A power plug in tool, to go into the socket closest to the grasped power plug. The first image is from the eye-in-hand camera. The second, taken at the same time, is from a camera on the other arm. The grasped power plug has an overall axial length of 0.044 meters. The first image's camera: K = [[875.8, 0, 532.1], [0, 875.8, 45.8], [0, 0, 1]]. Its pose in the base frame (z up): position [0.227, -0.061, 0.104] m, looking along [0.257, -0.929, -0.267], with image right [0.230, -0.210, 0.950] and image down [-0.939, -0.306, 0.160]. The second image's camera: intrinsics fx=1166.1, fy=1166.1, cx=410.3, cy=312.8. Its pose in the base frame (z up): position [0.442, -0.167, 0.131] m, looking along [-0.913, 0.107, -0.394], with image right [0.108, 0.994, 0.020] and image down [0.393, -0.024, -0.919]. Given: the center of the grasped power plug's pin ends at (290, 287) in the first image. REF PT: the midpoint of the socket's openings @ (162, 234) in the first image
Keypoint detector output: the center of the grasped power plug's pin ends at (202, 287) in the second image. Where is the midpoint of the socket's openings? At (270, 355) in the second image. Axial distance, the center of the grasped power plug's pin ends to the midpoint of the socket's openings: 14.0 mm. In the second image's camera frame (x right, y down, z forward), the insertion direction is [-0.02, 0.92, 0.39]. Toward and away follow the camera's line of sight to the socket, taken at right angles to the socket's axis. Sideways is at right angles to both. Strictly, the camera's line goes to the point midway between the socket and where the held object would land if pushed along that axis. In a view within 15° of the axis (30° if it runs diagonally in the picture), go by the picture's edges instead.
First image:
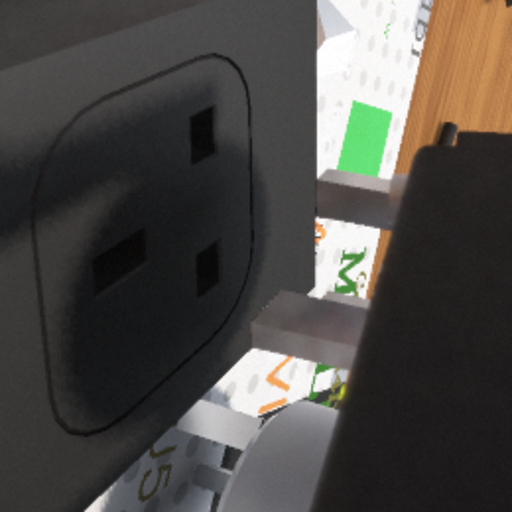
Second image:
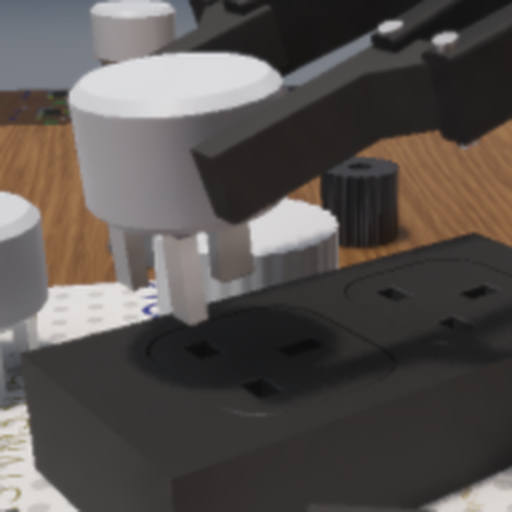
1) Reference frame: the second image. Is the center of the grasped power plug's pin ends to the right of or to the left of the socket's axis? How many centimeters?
1.32 cm left
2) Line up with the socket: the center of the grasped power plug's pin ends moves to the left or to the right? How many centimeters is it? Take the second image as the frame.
1.32 cm right
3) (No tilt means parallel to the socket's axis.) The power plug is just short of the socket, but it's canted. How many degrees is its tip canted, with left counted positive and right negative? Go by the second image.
-4°
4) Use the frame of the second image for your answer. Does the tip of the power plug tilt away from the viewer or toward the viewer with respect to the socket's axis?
Away
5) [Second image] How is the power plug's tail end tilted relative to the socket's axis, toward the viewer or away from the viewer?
Toward
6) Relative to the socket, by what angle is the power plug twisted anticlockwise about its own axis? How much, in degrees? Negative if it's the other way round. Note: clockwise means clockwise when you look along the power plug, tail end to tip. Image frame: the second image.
+1
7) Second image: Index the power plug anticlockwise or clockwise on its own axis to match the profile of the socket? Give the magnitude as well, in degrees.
1° clockwise
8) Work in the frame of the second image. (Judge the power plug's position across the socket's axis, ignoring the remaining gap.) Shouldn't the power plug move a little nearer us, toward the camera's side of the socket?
Yes
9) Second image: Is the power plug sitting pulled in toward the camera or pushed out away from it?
Pushed out away from the camera, 3.9 mm.
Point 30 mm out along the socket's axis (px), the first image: (358, 285)
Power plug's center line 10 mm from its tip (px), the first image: (353, 301)
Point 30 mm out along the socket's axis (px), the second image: (266, 216)
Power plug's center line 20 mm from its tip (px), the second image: (190, 194)
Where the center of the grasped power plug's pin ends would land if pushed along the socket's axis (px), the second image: (205, 350)
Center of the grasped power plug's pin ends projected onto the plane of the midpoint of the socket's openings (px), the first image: (208, 265)
